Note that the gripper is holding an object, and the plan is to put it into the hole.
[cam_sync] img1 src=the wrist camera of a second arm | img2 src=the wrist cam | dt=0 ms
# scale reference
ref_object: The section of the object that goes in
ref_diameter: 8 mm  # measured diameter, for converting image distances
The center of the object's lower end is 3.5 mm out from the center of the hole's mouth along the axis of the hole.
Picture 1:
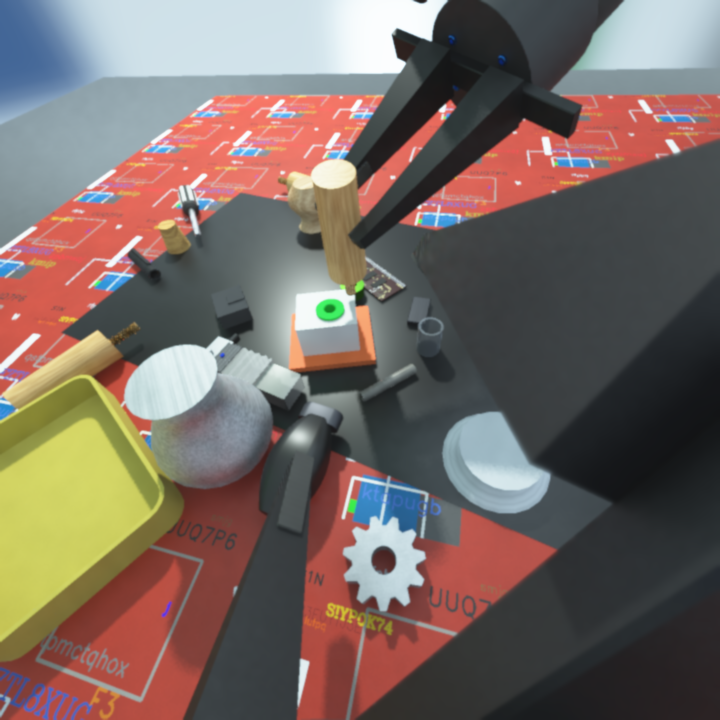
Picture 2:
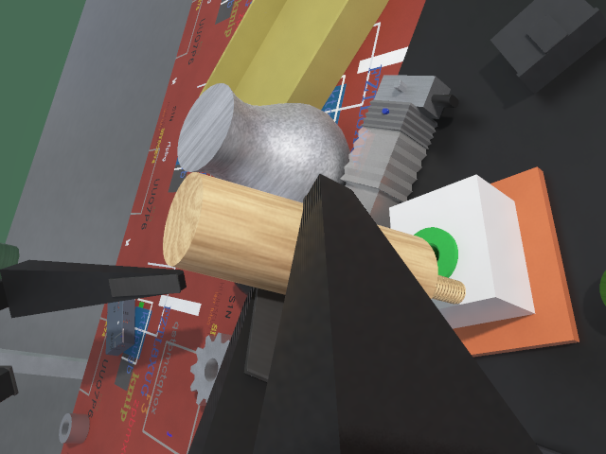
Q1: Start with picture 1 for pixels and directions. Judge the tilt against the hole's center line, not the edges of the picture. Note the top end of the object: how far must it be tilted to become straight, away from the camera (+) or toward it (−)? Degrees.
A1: 10°

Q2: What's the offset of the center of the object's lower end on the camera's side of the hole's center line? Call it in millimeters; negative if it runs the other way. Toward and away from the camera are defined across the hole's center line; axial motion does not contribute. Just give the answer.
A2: -10.6

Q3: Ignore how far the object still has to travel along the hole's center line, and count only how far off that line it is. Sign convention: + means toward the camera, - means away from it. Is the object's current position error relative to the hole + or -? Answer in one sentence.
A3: The error is -.

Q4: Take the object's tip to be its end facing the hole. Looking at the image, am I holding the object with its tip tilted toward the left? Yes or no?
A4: No

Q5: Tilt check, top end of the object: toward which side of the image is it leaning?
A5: Left
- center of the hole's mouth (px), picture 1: [329, 308]
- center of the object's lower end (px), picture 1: [350, 292]
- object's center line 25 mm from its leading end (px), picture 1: [347, 269]
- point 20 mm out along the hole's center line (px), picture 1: [325, 287]
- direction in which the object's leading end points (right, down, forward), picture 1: [0.07, 0.46, 0.89]
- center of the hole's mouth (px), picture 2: [427, 256]
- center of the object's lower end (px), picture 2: [456, 292]
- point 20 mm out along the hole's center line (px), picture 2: [394, 241]
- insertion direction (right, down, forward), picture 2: [0.71, 0.28, 0.65]
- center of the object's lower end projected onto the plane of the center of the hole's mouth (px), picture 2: [462, 294]
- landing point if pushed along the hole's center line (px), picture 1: [351, 295]
